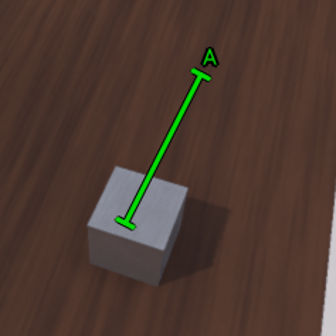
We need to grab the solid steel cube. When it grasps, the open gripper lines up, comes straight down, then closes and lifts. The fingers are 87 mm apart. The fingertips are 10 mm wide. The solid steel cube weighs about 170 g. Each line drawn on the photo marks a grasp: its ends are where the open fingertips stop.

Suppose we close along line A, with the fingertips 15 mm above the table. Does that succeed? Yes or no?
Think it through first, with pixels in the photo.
Open fingertips: (125, 223) and (200, 74)
Way in: a finger hits the solid steel cube at (140, 210).
Answer: No
